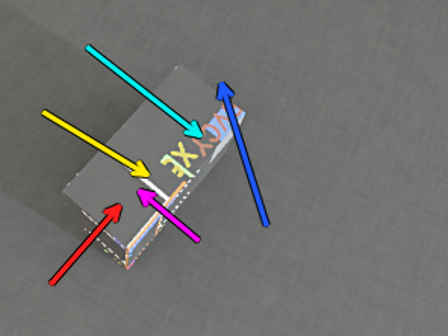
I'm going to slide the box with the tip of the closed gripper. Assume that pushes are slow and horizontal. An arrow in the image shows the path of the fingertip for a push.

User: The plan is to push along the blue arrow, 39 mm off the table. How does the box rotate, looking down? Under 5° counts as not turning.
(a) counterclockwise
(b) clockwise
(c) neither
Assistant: a
